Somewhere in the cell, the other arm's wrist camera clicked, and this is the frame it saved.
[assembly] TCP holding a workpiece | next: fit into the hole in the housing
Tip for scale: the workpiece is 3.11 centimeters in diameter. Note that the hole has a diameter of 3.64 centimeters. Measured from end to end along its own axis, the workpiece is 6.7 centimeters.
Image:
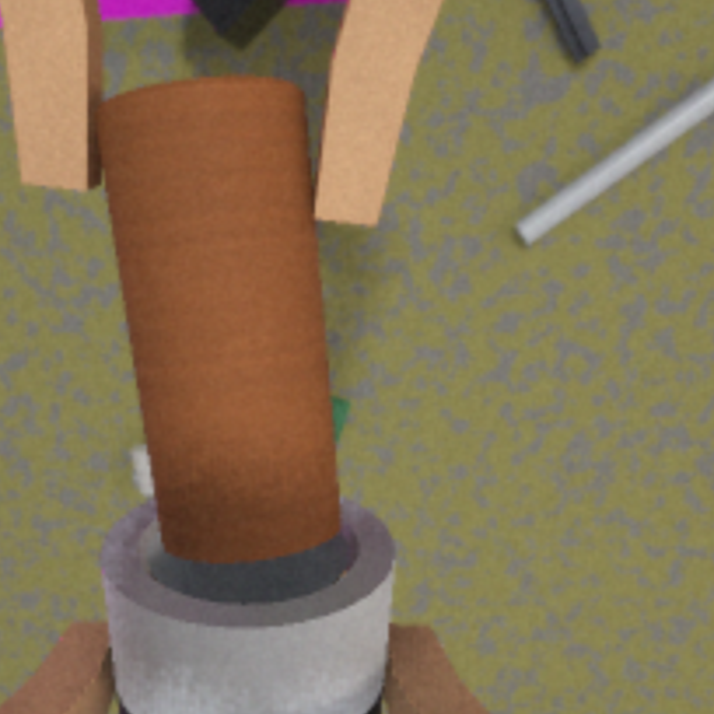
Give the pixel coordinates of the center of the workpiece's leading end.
(252, 531)
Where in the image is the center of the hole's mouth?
(248, 542)
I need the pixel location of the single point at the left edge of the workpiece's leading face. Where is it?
(162, 541)
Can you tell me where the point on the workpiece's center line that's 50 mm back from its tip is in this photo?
(214, 222)
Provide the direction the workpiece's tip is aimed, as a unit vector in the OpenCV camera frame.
[0.10, 0.94, 0.32]
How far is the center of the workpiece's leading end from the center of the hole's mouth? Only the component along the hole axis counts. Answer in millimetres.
4.0 mm
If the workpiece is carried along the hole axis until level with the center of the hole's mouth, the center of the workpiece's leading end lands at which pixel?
(252, 551)
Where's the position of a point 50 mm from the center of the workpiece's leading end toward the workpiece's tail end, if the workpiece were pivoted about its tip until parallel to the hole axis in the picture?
(248, 223)
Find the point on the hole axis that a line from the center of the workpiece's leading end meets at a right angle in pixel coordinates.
(248, 523)
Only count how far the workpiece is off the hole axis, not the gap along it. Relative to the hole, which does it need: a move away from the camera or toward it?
away
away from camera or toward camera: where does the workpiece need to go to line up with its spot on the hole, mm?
away from camera, 3.1 mm
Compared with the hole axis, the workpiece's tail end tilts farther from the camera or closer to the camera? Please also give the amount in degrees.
farther, 12°
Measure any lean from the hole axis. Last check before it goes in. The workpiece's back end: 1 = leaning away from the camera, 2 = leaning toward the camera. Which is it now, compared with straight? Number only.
1
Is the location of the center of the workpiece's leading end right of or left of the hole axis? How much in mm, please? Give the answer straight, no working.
right, 0.6 mm
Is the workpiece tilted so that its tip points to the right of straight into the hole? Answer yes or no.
yes
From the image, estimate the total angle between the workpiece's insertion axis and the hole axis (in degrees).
13°
